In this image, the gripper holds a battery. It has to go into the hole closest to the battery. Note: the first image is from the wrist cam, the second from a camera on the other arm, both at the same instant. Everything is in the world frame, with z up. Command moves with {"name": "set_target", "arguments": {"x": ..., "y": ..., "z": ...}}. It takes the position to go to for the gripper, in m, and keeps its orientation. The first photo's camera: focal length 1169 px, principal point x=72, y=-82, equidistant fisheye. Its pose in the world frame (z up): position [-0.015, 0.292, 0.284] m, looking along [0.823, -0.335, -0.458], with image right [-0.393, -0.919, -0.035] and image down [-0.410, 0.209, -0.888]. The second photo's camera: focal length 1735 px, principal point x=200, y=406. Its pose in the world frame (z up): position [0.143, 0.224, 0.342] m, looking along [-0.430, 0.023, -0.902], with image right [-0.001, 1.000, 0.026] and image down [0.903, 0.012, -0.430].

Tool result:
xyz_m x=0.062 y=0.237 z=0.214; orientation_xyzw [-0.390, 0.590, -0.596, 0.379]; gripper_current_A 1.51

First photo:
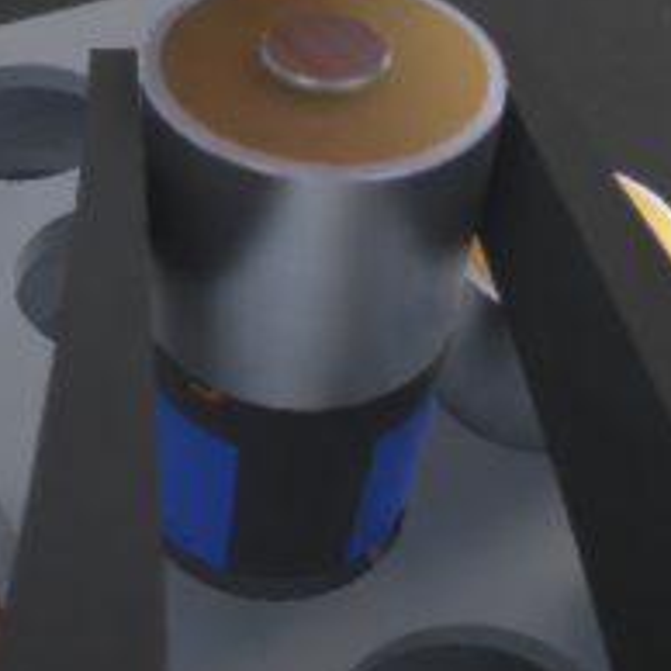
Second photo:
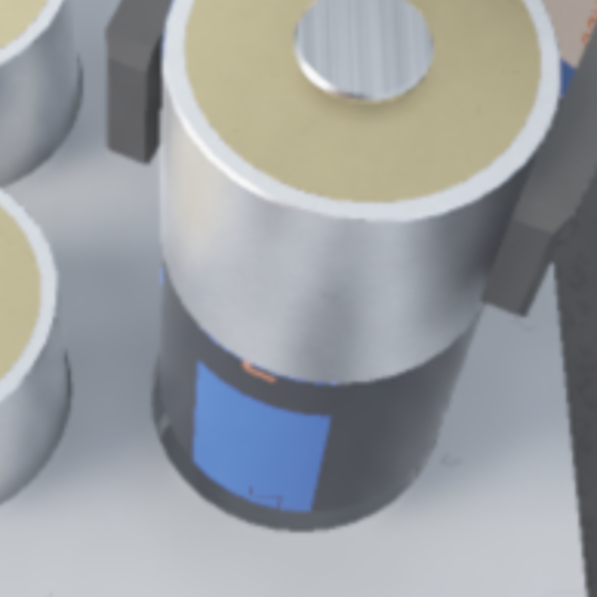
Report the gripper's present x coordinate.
0.062

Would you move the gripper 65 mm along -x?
{"name": "set_target", "arguments": {"x": -0.003, "y": 0.237, "z": 0.214}}
